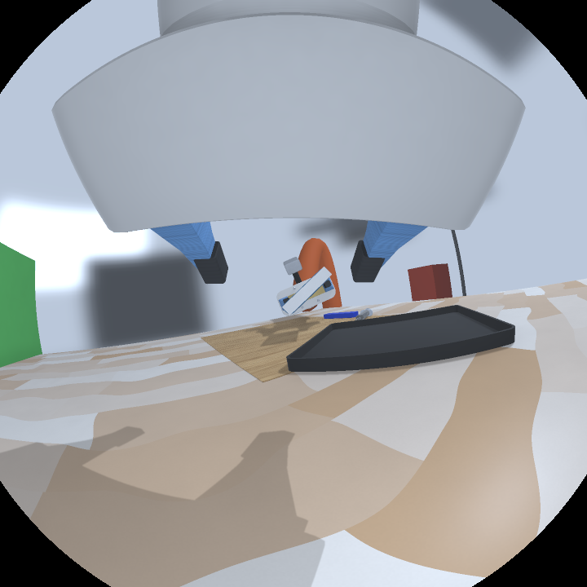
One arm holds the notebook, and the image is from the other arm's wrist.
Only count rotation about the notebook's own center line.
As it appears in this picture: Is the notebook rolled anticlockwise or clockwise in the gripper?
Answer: anticlockwise

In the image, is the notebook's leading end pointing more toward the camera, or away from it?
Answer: toward

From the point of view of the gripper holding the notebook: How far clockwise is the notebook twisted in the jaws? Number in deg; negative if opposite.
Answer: 21

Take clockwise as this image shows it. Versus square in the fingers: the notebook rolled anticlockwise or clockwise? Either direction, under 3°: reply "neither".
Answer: anticlockwise

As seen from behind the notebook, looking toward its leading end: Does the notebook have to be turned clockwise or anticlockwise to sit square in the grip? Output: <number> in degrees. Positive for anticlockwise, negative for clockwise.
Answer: 21
